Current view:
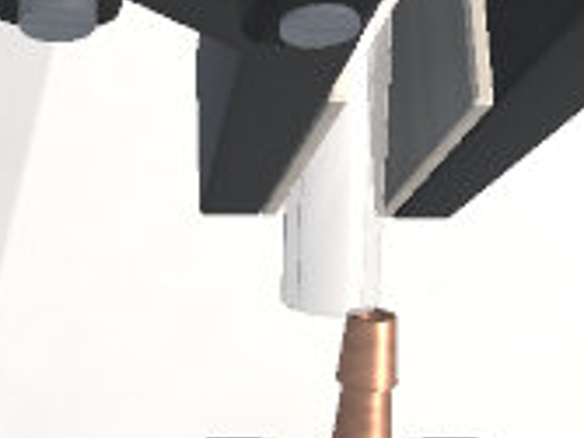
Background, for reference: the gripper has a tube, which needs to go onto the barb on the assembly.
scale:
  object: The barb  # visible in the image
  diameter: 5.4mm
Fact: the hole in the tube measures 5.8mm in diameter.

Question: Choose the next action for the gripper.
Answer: Move the tube 4 mm right and 2 mm closer to the camera. Then push it straight on.
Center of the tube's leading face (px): (329, 303)
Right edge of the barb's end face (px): (396, 316)
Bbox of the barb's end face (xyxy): [347, 307, 396, 322]
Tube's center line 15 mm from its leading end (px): (335, 139)
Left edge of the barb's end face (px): (347, 312)
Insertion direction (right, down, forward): [0.00, 0.96, 0.27]
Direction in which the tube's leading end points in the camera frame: [0.03, 0.97, 0.26]
